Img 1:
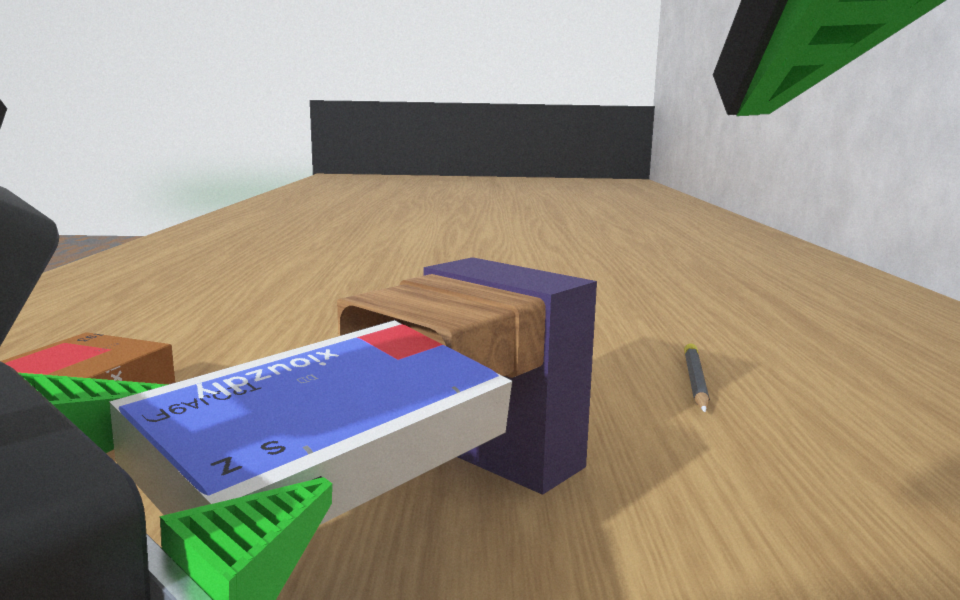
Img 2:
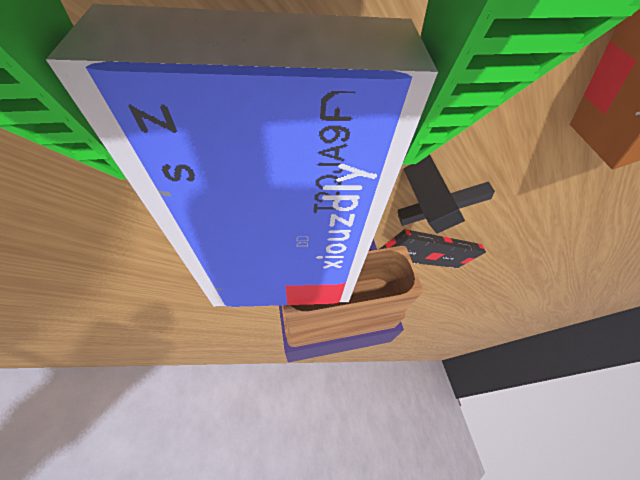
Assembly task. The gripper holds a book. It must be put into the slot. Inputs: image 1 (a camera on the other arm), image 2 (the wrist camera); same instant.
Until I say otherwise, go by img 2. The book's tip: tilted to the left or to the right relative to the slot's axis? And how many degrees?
1° left
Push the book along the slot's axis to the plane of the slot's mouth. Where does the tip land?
(283, 284)
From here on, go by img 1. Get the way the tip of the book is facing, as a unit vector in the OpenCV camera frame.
[0.68, -0.20, 0.71]
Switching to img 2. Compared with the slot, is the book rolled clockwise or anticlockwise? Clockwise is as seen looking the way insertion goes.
clockwise
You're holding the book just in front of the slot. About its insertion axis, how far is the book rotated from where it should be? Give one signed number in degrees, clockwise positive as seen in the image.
+8°
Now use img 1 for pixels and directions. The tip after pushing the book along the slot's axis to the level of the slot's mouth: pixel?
(448, 371)
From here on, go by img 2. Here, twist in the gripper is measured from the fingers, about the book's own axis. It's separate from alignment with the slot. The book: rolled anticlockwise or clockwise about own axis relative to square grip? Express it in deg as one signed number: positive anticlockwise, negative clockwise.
-2
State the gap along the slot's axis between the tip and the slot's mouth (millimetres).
1
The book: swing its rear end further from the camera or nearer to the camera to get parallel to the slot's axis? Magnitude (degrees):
2° nearer
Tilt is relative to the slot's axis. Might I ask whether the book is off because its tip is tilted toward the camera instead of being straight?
Yes
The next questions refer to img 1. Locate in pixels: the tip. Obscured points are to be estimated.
(445, 372)
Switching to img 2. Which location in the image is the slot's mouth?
(350, 279)
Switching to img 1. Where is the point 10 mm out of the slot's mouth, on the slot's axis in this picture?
(371, 351)
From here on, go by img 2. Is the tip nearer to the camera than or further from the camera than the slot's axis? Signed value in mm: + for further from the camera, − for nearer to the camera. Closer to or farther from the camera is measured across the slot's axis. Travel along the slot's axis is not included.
-6
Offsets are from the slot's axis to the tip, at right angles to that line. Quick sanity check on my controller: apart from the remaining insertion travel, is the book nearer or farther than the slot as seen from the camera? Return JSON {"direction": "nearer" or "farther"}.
{"direction": "nearer"}
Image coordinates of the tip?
(283, 283)
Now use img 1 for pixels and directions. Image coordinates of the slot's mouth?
(390, 345)
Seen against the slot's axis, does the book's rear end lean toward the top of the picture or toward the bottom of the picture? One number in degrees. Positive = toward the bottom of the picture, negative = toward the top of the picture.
1
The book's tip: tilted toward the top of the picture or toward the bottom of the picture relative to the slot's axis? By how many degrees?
1° up
